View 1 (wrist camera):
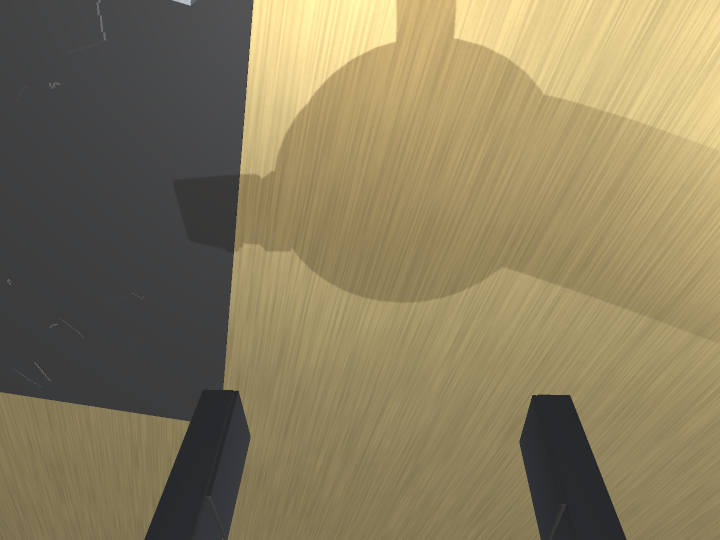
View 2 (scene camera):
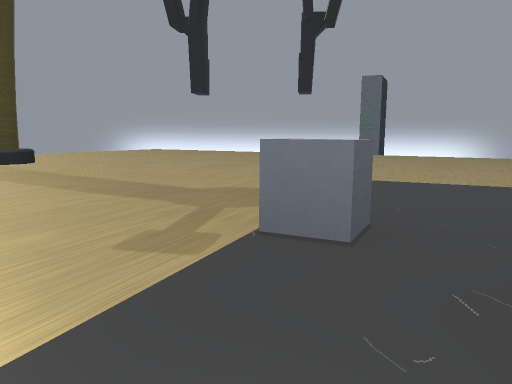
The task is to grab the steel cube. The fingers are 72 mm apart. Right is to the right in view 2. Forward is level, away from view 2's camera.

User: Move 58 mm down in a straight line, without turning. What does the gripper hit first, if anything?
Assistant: Nothing
